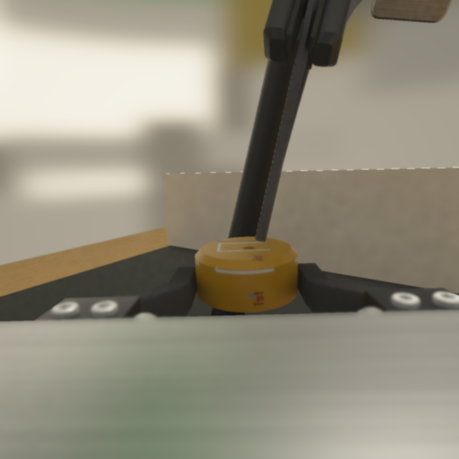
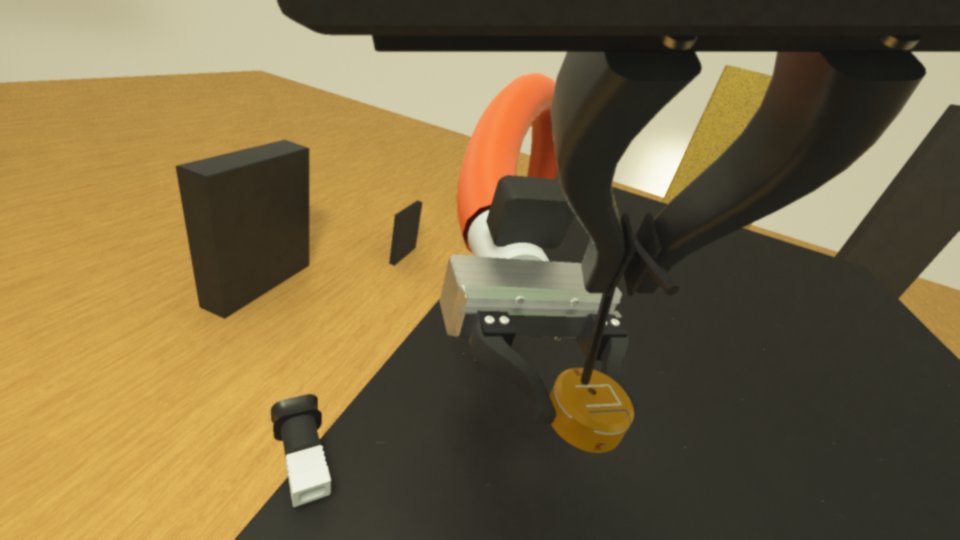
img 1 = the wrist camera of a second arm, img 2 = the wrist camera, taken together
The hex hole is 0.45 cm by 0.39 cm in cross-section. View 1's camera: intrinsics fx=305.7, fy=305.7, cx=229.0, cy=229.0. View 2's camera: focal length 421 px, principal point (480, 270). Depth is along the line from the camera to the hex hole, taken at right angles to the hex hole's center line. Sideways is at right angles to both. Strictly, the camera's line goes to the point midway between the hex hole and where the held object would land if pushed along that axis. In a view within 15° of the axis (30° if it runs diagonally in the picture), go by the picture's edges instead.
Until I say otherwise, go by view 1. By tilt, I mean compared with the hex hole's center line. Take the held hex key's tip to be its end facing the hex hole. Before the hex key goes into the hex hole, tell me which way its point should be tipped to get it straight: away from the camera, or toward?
Away

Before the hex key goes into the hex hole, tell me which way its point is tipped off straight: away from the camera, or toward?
Toward

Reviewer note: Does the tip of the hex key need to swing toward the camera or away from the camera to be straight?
The tip needs to swing 5.9° away from the camera.

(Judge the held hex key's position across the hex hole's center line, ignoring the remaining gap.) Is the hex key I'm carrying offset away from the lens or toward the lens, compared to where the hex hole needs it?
It's offset toward the lens.

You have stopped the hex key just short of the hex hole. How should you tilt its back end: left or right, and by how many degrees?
Left, 13.8°

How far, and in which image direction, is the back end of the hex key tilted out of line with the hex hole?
13.8° to the right

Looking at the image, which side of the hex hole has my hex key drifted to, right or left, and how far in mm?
Right, 4 mm
